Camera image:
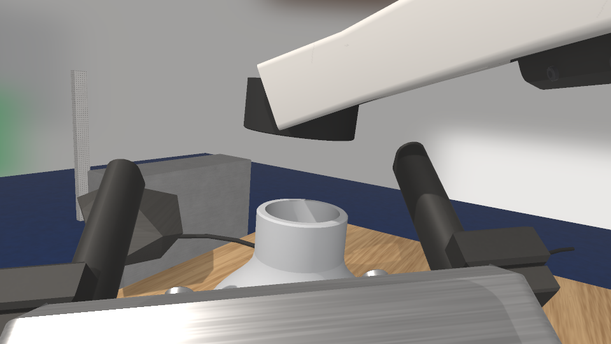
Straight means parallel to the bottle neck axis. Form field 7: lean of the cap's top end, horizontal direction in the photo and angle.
Right, 2.4°
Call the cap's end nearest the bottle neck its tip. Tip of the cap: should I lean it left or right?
Right.
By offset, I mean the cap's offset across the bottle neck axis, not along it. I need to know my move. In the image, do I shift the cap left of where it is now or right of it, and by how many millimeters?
Right of it, 3.1 mm
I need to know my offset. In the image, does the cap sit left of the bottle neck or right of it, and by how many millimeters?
Left of it, 3.1 mm
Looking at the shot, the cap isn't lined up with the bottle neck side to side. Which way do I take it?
Right
